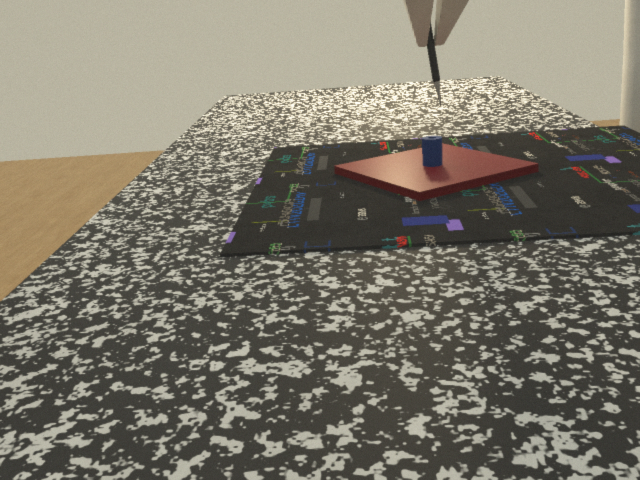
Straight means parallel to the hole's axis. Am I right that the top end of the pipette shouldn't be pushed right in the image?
No

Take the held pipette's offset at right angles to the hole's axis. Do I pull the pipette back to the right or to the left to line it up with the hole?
left

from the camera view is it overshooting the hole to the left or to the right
to the right

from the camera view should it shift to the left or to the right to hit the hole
to the left
